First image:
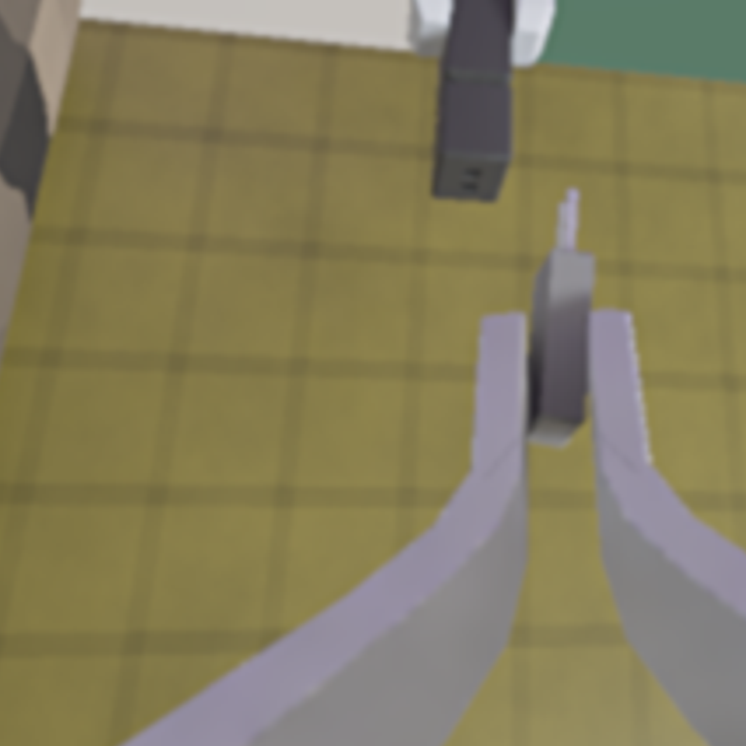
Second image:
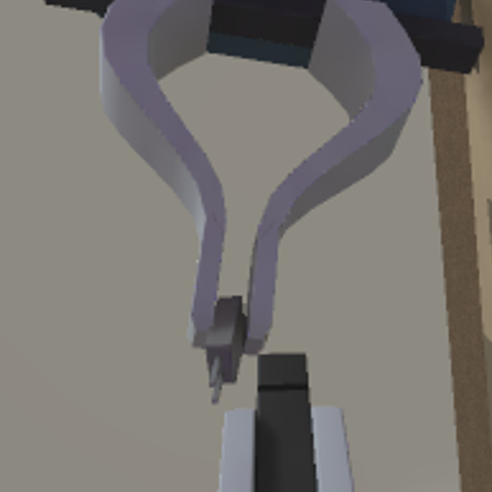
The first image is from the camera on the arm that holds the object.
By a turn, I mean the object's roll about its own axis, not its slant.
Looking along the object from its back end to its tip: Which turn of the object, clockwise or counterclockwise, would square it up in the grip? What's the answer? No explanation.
Counterclockwise
